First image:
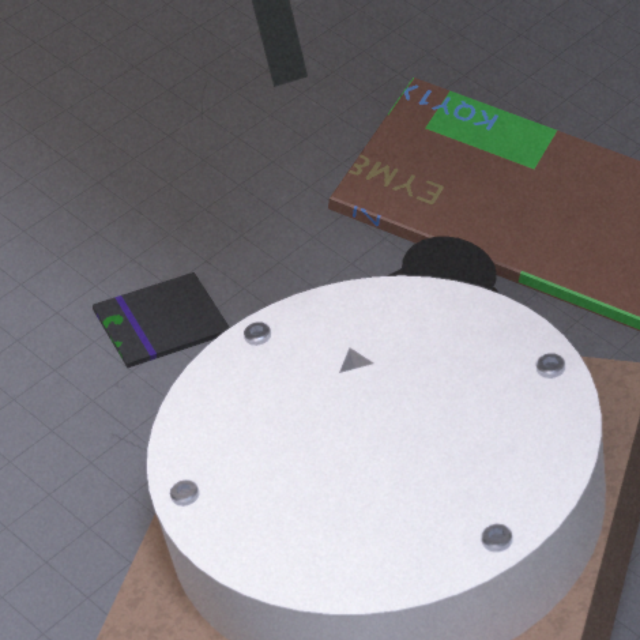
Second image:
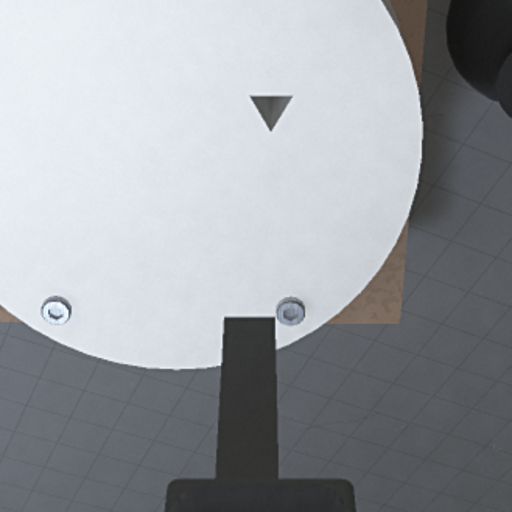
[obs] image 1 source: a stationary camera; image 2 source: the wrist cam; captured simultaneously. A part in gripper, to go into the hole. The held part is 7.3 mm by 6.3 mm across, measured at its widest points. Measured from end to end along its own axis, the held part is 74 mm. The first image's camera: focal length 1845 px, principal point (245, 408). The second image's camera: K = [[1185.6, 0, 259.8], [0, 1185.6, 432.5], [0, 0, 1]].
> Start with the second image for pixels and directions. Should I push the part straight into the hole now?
Not yet. Tilt the part's rear end 2° away from the viewer, pivoting on its tip. Shift the part 3.8 mm to the right. Then push it straight in.
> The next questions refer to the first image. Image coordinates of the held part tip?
(288, 76)
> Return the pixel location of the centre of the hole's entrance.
(354, 361)
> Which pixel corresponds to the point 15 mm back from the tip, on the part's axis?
(273, 15)
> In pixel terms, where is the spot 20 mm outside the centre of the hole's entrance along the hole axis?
(342, 301)
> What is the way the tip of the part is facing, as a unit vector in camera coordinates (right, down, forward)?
[0.22, 0.69, 0.69]
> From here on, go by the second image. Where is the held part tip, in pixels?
(249, 330)
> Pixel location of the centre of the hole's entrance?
(271, 107)
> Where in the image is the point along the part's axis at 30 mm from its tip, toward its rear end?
(247, 448)
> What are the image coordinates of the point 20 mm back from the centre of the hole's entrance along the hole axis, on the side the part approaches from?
(272, 146)
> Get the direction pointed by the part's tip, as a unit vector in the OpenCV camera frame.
[0.00, -0.55, 0.83]
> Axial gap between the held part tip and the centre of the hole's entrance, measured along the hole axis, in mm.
87.6 mm
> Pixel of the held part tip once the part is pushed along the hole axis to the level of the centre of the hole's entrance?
(252, 106)
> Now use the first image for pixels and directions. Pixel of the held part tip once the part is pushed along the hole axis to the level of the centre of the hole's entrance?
(348, 372)
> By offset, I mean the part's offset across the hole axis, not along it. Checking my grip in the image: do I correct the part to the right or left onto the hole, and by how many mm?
Right, 1.8 mm
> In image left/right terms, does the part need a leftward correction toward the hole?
No
